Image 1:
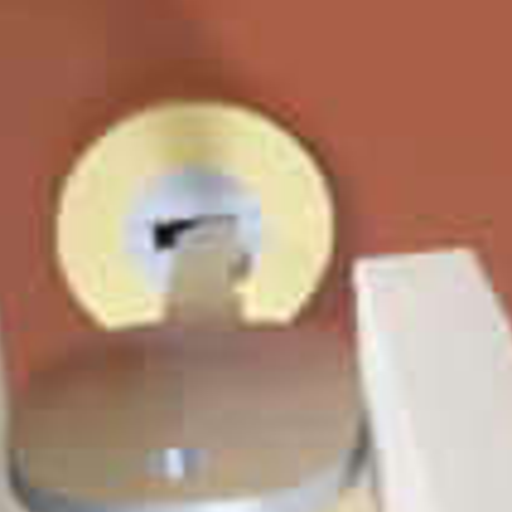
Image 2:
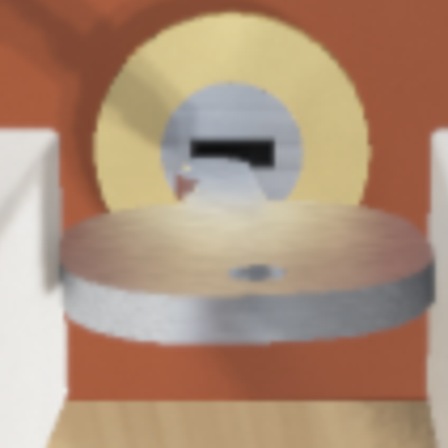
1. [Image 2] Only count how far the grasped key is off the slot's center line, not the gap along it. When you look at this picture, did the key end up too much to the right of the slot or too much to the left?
left
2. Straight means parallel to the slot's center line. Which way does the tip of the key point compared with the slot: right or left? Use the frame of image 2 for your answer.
Left
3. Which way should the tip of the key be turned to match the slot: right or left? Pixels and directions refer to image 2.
Right
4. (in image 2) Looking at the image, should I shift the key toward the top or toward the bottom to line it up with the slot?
Shift it toward the top of the image.
